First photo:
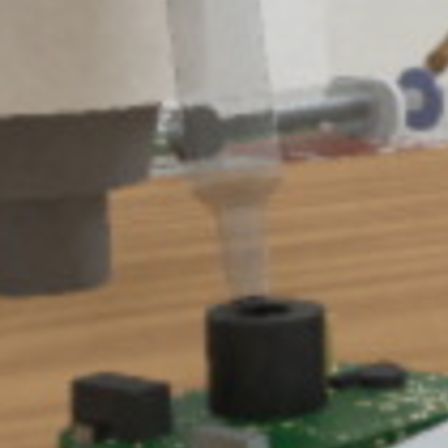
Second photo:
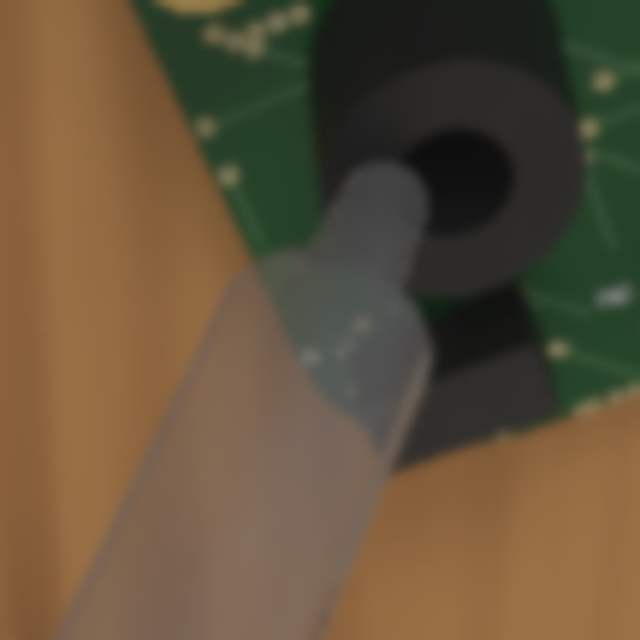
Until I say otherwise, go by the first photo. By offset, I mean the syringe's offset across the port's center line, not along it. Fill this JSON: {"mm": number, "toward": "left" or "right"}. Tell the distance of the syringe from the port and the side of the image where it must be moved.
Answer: {"mm": 2, "toward": "right"}

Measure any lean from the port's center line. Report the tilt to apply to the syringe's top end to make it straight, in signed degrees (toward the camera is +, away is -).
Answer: +17°

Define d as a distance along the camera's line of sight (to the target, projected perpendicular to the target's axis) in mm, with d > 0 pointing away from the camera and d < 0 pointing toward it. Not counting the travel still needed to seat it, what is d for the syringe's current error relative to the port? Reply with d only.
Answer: 3

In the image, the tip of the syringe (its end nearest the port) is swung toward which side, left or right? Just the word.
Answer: right

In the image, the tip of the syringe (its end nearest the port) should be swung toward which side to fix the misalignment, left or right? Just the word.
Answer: left
